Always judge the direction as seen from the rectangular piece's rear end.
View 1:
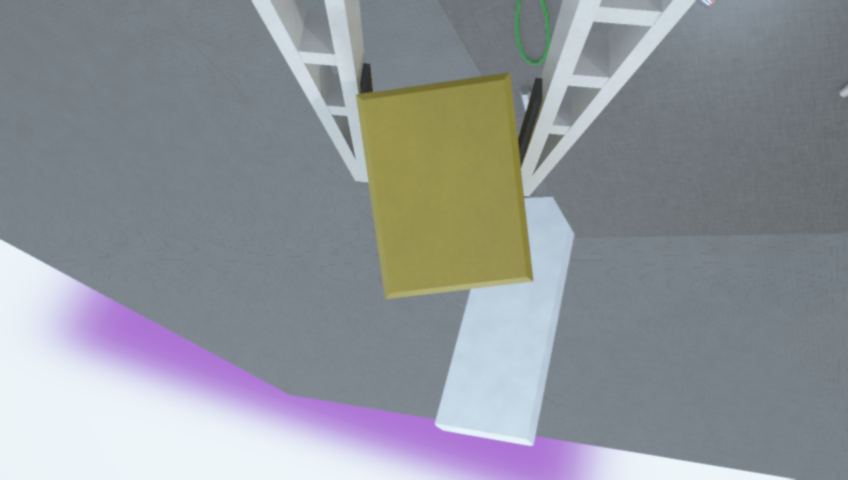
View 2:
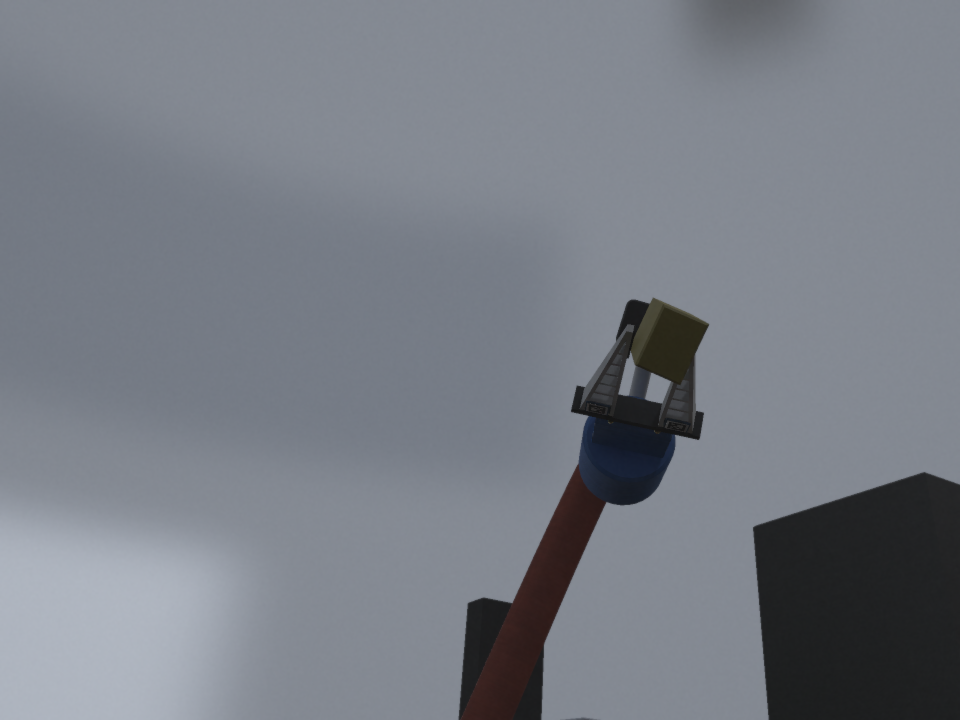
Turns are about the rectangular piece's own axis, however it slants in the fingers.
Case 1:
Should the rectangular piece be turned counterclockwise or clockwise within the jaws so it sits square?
Clockwise
